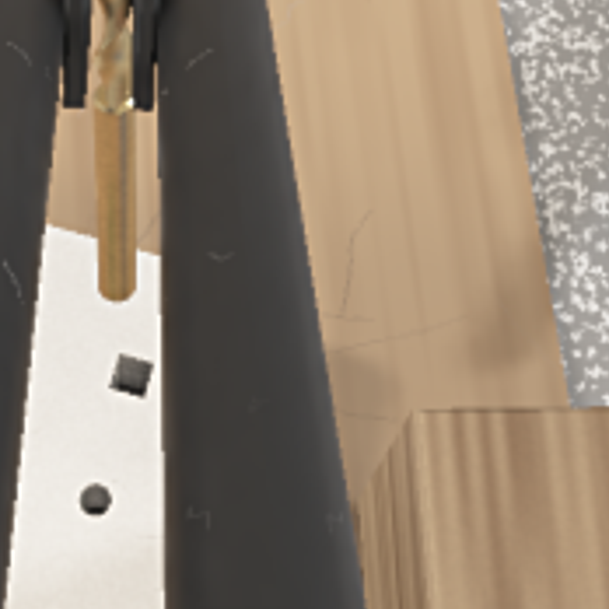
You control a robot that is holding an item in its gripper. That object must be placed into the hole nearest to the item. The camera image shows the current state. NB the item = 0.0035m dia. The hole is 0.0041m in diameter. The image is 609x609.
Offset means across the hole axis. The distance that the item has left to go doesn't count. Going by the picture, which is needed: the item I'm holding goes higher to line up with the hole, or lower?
lower
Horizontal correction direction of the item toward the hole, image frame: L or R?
L
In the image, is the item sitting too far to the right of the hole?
Yes
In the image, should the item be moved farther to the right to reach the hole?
No
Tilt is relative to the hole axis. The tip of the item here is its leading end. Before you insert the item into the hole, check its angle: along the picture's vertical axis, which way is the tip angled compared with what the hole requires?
Down
